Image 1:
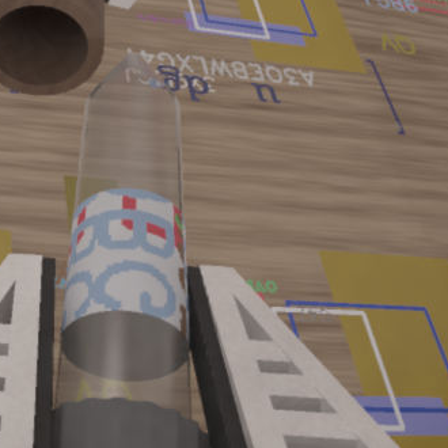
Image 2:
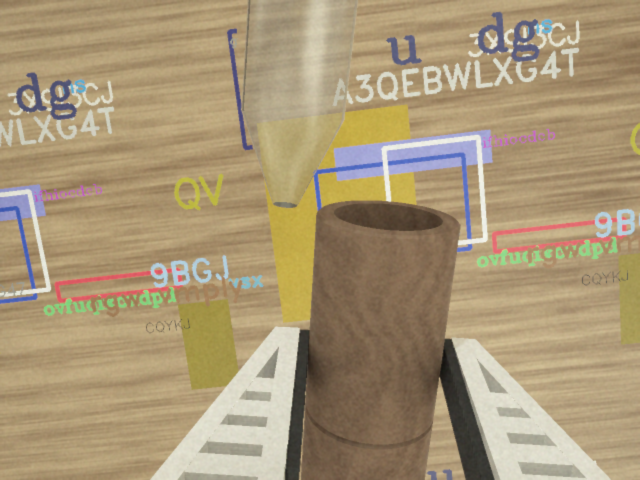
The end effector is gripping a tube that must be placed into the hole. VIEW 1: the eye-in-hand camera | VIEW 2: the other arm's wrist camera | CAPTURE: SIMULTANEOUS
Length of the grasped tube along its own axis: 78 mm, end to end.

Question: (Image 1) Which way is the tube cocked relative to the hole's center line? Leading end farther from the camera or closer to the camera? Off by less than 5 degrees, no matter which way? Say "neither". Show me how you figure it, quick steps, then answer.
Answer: Leading end at (133, 61)
50 mm back along its center line: (125, 294)
If it were straight, that would be at (142, 298)
The difference has a component of 2.7 px closer to the camera
At about 4.52 px/mm, that's 2.7 / 4.52 = 0.6 mm
Its tail end leans asin(0.6 / 50) = 1° that way, so its leading end points farther from the camera
Answer: neither

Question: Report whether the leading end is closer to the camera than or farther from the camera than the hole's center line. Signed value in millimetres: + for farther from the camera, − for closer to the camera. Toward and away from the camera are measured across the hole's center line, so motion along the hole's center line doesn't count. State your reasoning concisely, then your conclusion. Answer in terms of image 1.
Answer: Image 1: leading end at (133, 61), hole at (38, 47)
Image 2: leading end at (285, 204), hole at (387, 215)
Let g be the gap along the axis, d the offset away from image 1's camera, and s the offset to the right in image 1
s ≈ 17.1 mm
In image 1 it looks 0.6 mm out along the axis: 0.6 g + 0.8 d - 0.08 s = 0.6
In image 2 it looks 0.3 mm out along the axis: 0.97 g + 0.22 d - 0.09 s = 0.3
Solving: g = 1.6 mm, d = 1.3 mm
Answer: +1.3

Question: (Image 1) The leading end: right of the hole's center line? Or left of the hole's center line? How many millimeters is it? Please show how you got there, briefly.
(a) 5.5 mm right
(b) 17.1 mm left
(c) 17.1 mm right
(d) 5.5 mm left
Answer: Leading end at (133, 61), hole at (38, 47)
Gap along the axis ≈ 1.6 mm
Pushed straight in, it lands at (133, 55)
Its miss has a component of 95.2 px right
Scale that way ≈ 5.58 px/mm
Offset = 95.2 / 5.58 = 17.1 mm
Answer: c
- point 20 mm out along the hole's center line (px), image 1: (29, 121)
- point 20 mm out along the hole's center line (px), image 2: (400, 89)
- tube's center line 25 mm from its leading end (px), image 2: (299, 37)
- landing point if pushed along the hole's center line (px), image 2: (284, 214)

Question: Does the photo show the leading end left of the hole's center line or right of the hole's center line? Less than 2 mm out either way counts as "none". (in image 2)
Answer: left

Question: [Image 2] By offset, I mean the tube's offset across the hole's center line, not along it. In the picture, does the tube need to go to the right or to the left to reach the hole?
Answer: It needs to go to the right.
